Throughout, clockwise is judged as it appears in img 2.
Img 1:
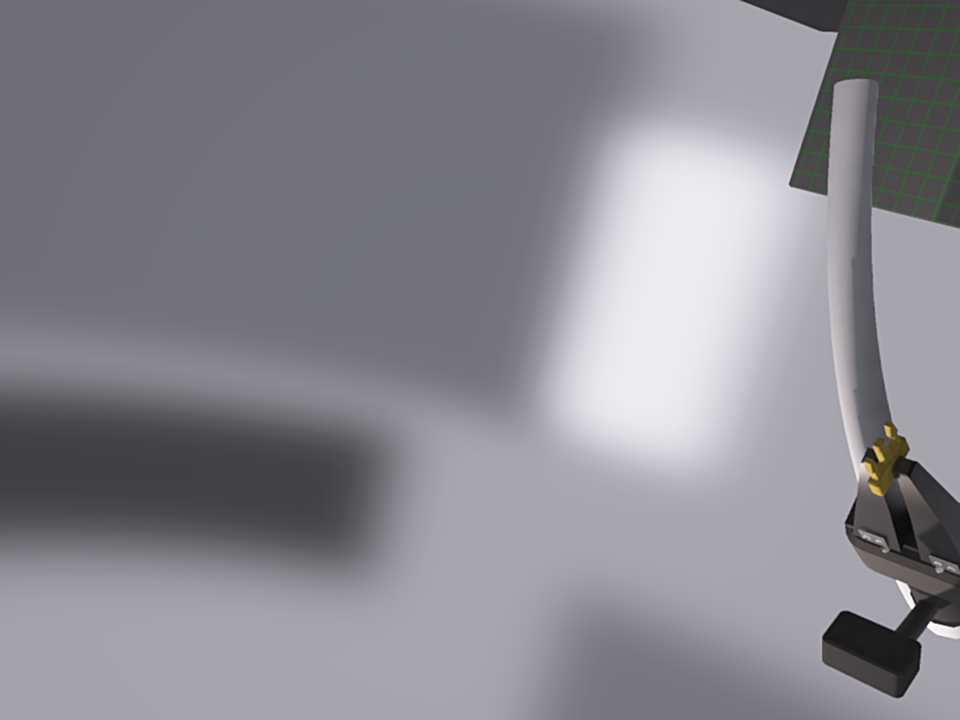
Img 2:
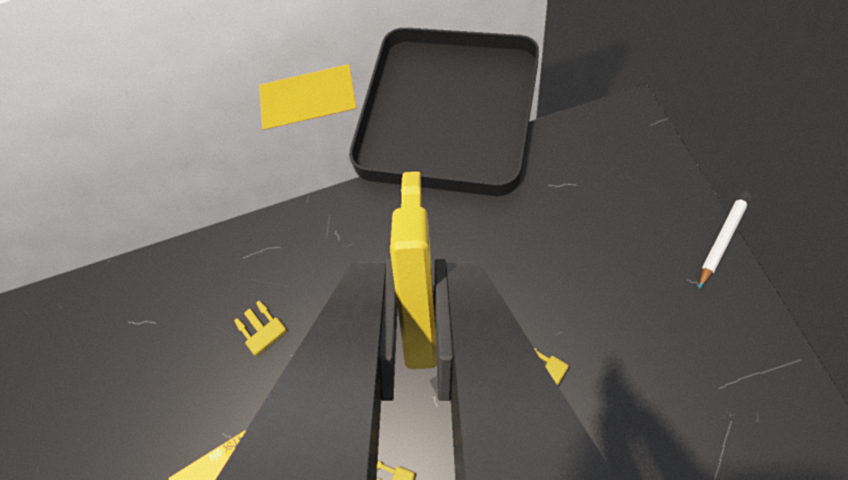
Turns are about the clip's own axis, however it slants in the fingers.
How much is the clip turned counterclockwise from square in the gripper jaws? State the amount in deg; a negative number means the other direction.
5
